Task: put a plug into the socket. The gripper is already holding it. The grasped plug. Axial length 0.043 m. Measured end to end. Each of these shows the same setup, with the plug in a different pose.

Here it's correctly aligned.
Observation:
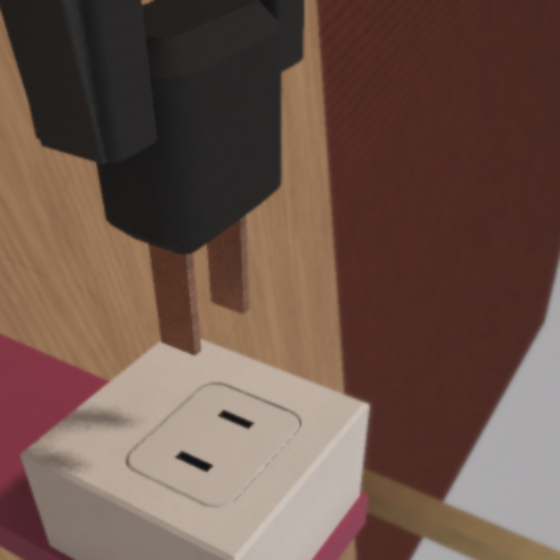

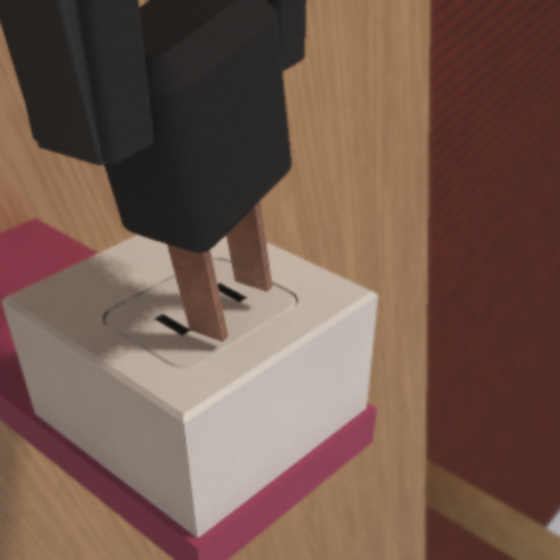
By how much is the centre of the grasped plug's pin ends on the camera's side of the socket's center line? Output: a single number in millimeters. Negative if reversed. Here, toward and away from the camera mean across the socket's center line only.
+5
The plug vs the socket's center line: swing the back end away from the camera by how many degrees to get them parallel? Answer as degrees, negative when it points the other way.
+6
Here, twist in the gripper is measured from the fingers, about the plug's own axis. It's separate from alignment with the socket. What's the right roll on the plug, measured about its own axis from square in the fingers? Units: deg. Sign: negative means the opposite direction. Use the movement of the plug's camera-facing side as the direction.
0

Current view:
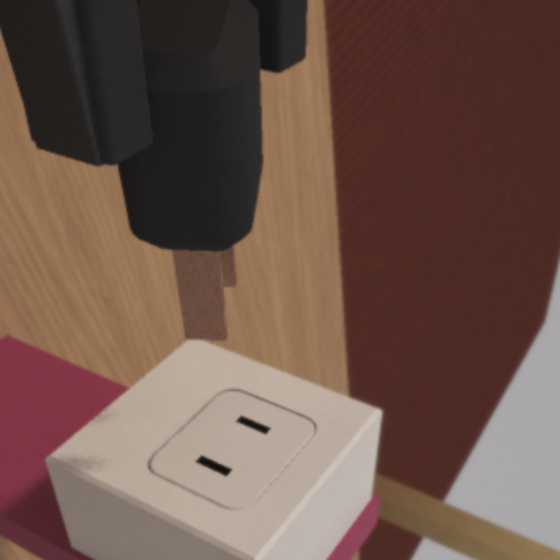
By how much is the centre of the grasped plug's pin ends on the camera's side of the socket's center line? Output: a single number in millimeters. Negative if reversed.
-2
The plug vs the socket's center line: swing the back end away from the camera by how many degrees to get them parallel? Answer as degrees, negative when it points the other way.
+7
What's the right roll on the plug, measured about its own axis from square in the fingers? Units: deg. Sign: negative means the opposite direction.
+28

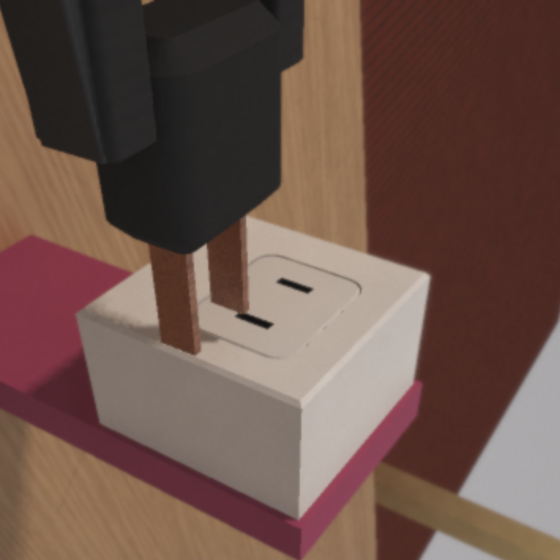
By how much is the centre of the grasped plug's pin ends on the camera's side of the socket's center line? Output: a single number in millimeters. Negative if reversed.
+14
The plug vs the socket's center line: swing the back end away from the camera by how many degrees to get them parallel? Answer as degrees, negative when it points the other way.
0
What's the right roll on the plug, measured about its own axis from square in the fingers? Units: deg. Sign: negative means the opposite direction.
0
